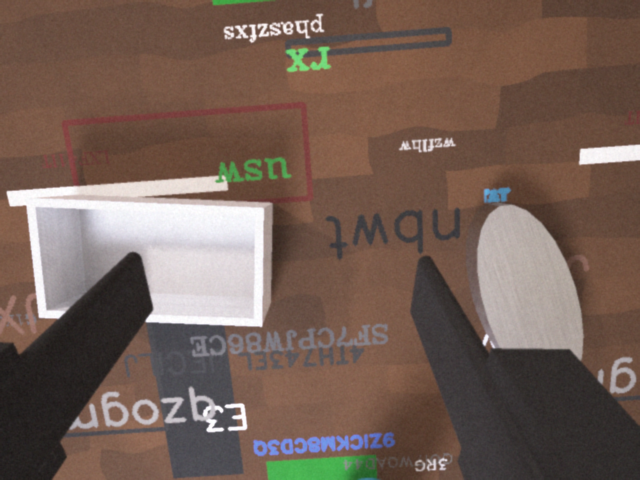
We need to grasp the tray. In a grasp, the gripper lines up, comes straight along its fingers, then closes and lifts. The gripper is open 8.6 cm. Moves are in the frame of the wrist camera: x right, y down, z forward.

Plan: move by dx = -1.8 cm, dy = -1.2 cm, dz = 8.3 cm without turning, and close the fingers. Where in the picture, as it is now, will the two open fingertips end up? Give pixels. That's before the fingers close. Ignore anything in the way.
(190, 242) and (342, 244)

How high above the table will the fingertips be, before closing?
1.7 cm

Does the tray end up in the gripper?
Yes

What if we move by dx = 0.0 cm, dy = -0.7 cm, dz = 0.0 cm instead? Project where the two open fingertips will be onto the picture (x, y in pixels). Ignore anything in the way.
(149, 260) and (412, 264)

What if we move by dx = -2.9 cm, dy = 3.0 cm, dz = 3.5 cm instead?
(122, 341) and (324, 343)
